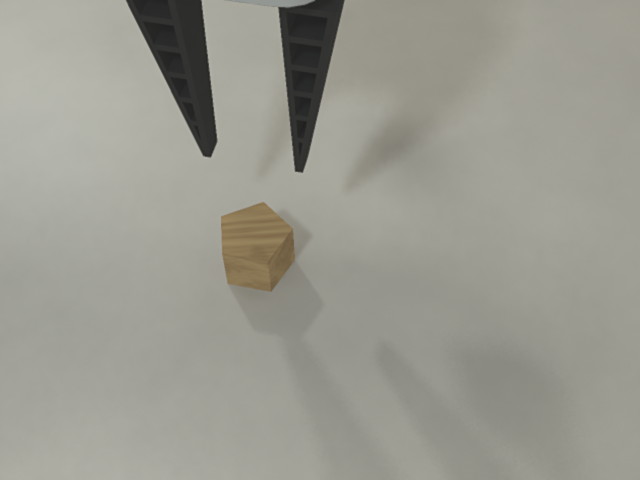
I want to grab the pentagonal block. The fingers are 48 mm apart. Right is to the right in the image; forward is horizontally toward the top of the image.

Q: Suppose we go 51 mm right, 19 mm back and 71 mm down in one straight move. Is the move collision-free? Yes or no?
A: No
